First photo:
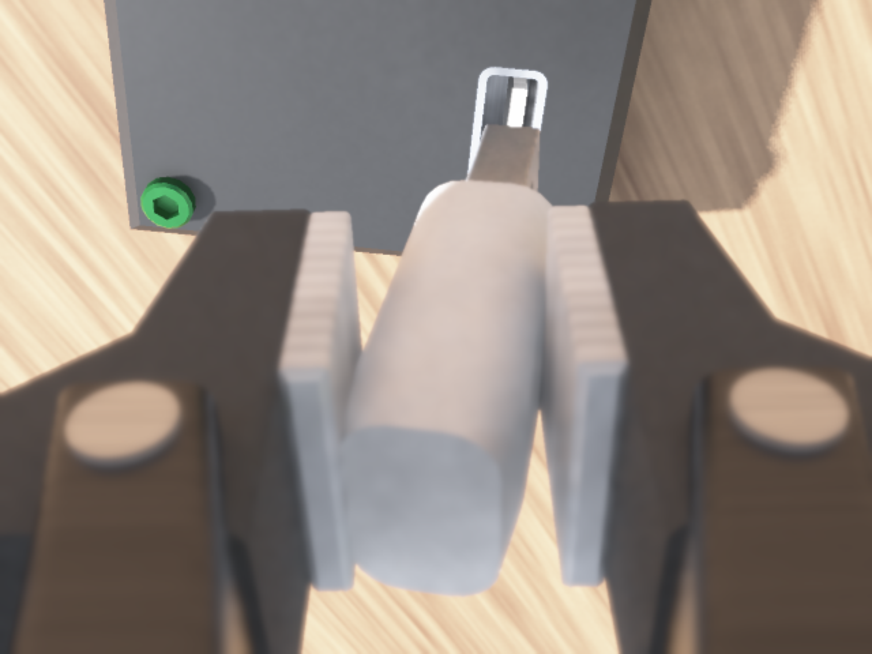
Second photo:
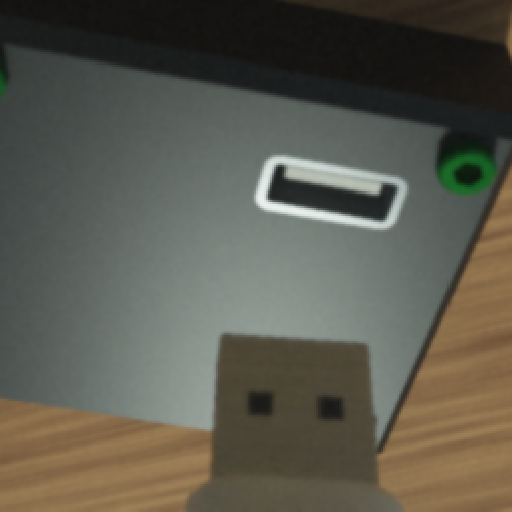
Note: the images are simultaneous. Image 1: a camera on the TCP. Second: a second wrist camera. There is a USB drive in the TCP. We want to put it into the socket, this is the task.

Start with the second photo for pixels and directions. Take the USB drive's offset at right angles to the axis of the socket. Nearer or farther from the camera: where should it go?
farther
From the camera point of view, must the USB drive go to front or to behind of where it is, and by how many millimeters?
To behind, 1.0 mm
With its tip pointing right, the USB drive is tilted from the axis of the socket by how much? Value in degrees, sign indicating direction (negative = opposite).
0
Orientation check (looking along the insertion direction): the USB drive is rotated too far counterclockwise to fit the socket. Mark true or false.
True
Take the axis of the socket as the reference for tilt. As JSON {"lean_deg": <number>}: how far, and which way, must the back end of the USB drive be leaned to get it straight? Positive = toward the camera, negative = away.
{"lean_deg": 8}
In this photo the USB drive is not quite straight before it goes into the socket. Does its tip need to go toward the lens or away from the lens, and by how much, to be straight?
Away from the lens, 8°
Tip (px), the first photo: (511, 189)
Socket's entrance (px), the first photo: (505, 135)
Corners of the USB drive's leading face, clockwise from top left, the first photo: (485, 122), (540, 126), (535, 251), (485, 246)
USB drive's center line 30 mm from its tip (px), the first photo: (445, 429)
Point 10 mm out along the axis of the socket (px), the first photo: (506, 181)
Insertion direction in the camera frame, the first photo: [0.05, -0.59, 0.80]
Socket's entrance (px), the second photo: (331, 193)
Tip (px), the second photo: (291, 351)
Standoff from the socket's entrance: 19.3 mm
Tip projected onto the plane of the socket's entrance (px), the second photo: (290, 186)
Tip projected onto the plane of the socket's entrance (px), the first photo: (509, 96)
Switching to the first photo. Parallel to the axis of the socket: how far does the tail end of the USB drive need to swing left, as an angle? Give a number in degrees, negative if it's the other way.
-8
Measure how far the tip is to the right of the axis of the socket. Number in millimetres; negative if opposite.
0.5
